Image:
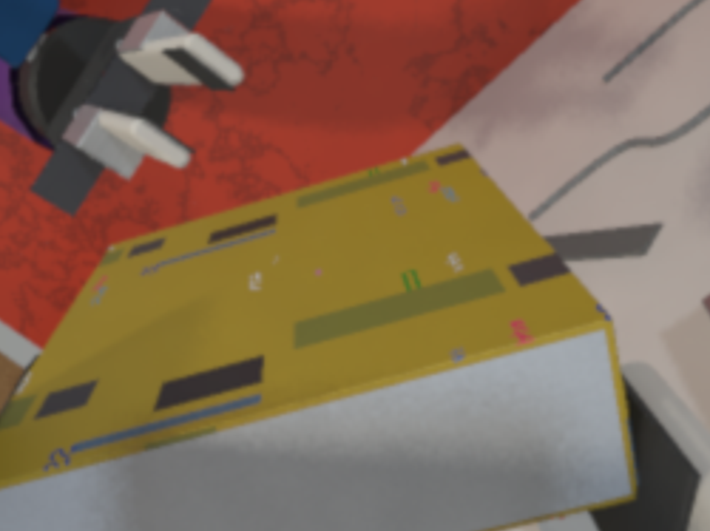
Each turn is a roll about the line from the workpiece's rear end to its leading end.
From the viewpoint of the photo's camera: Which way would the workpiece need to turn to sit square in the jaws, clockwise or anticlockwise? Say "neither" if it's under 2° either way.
Clockwise
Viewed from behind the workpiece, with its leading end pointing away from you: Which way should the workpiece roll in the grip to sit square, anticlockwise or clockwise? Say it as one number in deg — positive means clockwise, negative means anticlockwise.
17
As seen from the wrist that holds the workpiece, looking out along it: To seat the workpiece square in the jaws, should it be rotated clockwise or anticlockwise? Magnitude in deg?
17° clockwise
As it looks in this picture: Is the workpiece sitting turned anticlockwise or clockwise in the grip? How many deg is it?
17° anticlockwise
